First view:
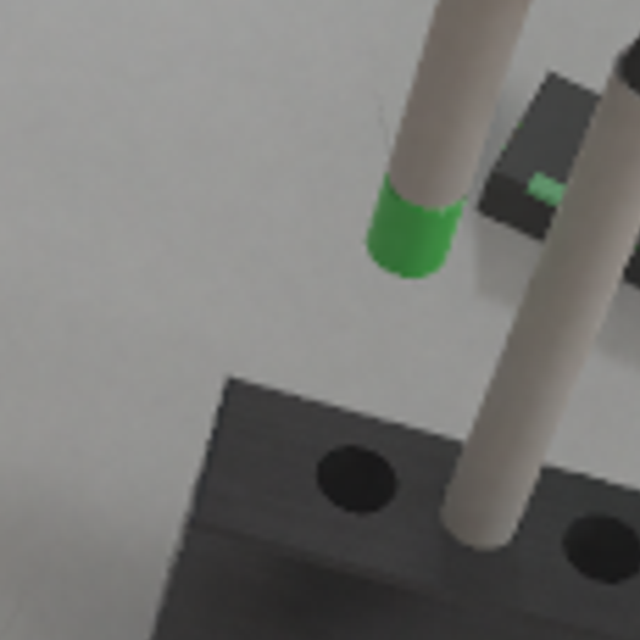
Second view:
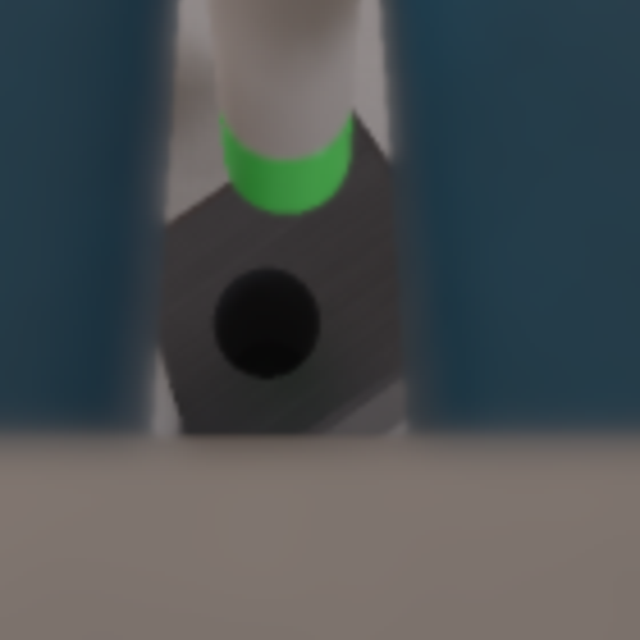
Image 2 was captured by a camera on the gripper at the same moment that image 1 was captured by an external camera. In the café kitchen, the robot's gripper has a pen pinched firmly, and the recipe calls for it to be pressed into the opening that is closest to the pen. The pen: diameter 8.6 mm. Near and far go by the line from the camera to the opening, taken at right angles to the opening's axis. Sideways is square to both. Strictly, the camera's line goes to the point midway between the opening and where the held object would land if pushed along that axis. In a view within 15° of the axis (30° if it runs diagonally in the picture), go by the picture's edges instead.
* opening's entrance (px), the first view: (356, 479)
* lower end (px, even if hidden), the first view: (405, 250)
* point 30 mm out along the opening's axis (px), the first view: (413, 320)
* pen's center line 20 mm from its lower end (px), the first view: (441, 134)
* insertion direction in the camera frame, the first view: [-0.08, 0.60, 0.79]
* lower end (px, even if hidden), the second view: (286, 154)
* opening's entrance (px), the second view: (266, 322)
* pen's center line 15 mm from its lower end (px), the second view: (285, 83)
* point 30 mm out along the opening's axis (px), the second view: (263, 250)
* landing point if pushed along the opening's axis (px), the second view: (286, 277)
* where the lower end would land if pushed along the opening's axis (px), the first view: (322, 486)
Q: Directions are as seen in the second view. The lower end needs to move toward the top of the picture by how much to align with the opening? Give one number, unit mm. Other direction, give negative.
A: -3.7
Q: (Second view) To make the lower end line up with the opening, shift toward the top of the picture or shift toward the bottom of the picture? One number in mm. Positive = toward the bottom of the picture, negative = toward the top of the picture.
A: 3.7
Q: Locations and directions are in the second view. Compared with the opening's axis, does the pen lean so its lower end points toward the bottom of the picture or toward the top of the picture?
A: down
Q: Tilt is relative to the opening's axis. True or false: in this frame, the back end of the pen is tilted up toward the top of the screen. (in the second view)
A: True
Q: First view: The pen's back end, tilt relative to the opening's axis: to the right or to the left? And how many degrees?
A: 1 degree left
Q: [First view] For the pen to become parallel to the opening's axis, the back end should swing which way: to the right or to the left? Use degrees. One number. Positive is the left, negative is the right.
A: -1
